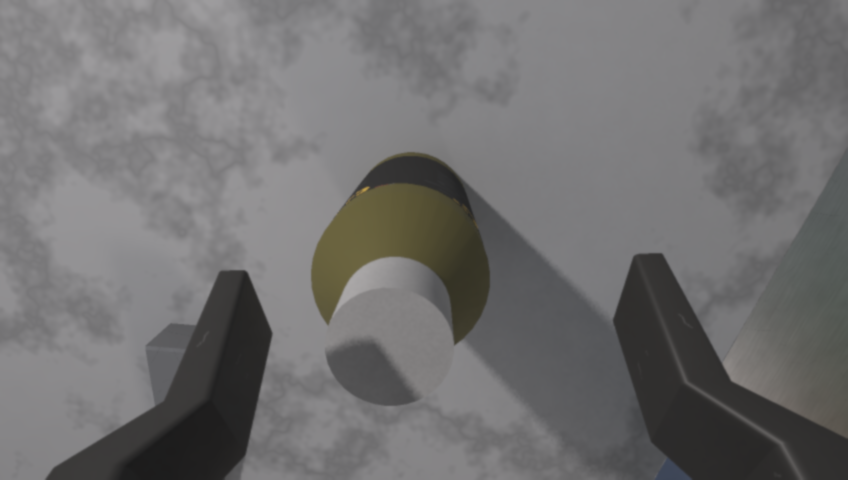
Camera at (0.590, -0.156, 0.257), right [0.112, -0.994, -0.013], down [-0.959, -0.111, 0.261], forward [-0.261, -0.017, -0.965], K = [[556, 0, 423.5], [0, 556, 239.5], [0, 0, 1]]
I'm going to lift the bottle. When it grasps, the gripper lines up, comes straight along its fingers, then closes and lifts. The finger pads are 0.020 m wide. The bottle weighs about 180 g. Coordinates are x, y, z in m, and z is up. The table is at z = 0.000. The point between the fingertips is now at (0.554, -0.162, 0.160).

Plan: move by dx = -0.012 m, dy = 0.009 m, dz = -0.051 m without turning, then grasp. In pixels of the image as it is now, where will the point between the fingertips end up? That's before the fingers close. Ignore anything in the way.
(400, 269)

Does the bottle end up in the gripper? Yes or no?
Yes
